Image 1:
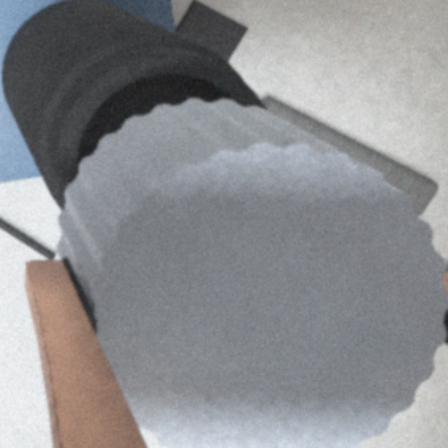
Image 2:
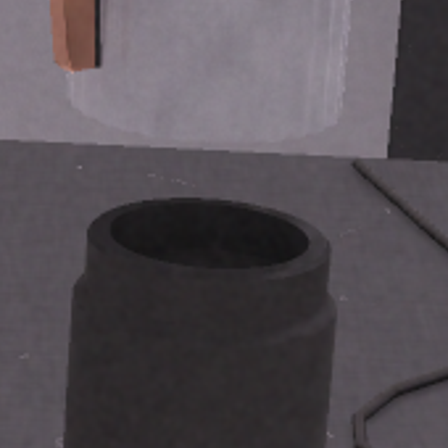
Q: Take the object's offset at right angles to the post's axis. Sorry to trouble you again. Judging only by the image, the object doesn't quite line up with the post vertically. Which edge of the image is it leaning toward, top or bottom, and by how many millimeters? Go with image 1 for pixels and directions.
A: Bottom, 6.9 mm

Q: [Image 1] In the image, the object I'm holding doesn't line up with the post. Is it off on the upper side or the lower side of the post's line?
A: lower

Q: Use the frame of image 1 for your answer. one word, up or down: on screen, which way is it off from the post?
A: down

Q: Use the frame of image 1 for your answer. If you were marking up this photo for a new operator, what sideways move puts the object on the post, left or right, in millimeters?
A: Right, 1.6 mm

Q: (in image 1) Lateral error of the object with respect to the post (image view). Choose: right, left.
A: Left

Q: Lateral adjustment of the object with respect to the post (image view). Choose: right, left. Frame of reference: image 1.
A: Right
